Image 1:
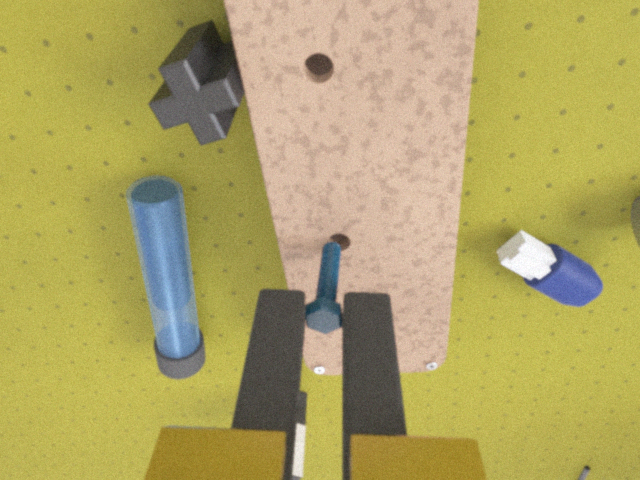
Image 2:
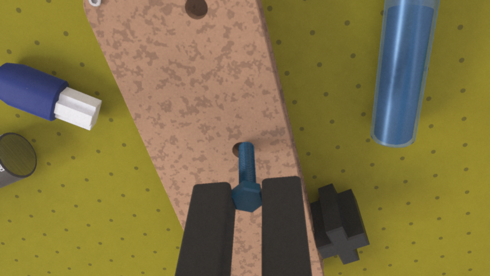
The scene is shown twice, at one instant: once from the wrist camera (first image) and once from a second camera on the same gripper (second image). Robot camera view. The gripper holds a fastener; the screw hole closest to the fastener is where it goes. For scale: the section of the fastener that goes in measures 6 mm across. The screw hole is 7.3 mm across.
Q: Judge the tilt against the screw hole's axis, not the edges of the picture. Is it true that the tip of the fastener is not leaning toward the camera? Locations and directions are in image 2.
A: No

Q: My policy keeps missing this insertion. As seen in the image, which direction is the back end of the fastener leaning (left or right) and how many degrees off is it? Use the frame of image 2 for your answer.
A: Right, 4 degrees

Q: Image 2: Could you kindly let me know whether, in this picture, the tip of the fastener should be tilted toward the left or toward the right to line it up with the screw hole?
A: The tip should be tilted toward the right.

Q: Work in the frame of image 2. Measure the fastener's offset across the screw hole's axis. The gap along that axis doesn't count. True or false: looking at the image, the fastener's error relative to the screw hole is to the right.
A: True

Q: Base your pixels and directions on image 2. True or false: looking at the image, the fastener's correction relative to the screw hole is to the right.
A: False

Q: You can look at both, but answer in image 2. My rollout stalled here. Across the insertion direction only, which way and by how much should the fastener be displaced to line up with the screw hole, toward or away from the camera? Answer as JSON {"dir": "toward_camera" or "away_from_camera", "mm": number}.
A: {"dir": "away_from_camera", "mm": 2}
